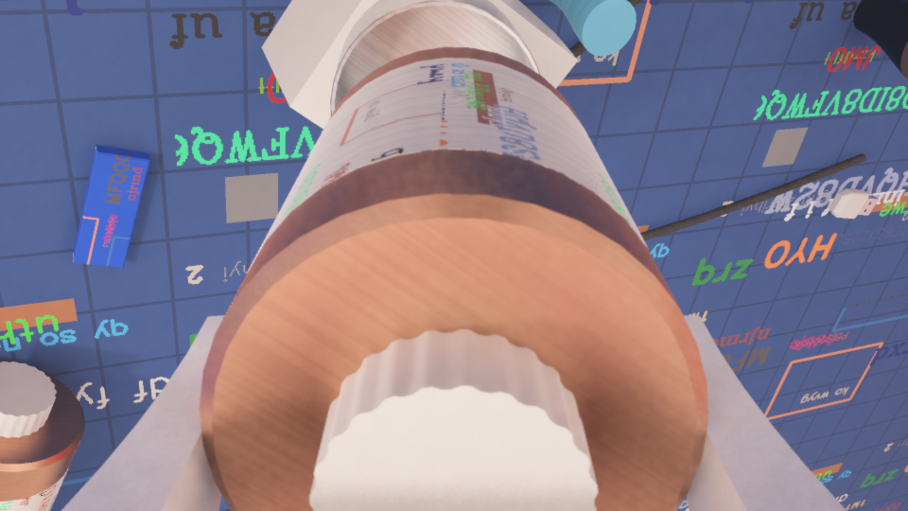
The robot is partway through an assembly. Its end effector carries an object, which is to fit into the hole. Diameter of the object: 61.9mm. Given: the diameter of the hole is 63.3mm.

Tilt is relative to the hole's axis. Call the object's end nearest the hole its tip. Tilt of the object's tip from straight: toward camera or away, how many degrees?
Away, 3°
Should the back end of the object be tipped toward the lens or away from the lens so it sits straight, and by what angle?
Away from the lens, 3°
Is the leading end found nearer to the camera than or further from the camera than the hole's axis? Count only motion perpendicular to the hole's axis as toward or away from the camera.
Nearer
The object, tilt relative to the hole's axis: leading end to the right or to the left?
Right
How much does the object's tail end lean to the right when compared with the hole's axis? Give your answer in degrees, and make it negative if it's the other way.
-3
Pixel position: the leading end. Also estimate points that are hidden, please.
(454, 186)
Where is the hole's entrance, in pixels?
(438, 111)
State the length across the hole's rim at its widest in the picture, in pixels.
206
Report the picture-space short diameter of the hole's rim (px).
199
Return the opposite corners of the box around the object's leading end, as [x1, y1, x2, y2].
[324, 55, 583, 302]
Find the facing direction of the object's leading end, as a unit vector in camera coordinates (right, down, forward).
[0.00, -0.40, 0.92]
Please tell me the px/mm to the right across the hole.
3.3
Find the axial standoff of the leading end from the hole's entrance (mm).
77.8
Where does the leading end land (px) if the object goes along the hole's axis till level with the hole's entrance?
(438, 95)
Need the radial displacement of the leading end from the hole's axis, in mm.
5.0
